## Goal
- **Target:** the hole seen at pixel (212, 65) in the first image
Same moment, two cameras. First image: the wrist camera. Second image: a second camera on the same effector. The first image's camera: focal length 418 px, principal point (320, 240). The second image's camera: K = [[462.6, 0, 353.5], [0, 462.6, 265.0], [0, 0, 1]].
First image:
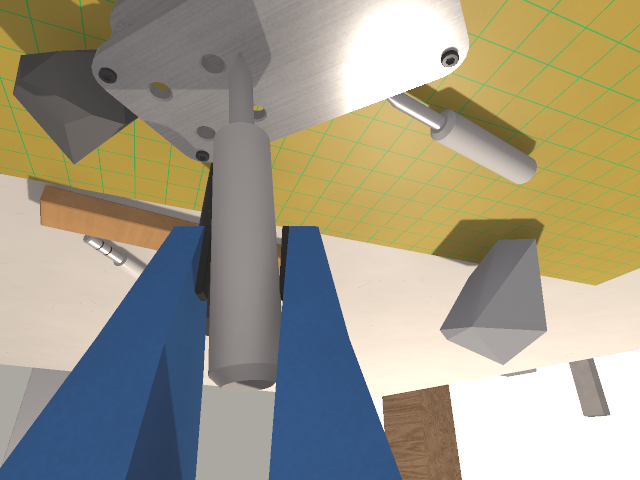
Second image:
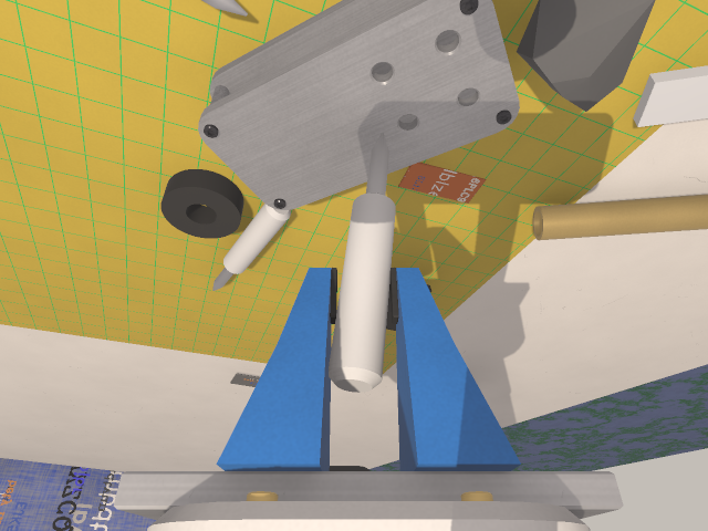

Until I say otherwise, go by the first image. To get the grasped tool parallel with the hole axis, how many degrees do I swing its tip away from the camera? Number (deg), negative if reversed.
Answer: -3.7
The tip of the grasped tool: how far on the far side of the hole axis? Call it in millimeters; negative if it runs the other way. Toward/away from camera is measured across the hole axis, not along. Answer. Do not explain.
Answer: -6
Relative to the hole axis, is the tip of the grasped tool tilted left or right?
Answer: Left
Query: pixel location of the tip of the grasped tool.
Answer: (240, 53)
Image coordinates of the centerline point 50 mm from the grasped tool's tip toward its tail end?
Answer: (243, 212)
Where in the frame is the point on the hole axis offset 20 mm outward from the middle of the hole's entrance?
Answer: (202, 121)
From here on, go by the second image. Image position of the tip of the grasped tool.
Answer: (382, 133)
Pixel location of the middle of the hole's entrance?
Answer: (408, 123)
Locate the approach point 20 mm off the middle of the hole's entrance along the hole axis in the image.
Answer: (413, 167)
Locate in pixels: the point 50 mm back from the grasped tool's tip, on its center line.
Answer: (367, 261)
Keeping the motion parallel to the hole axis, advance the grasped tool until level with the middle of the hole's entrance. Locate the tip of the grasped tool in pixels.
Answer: (382, 133)
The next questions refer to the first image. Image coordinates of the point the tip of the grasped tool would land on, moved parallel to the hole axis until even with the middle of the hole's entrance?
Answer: (240, 53)
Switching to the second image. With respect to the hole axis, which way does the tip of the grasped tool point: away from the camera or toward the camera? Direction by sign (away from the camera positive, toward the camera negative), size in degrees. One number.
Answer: -0.9
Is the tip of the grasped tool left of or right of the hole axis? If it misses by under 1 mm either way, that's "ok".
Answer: Left
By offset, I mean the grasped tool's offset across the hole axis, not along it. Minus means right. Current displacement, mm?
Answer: 8 mm
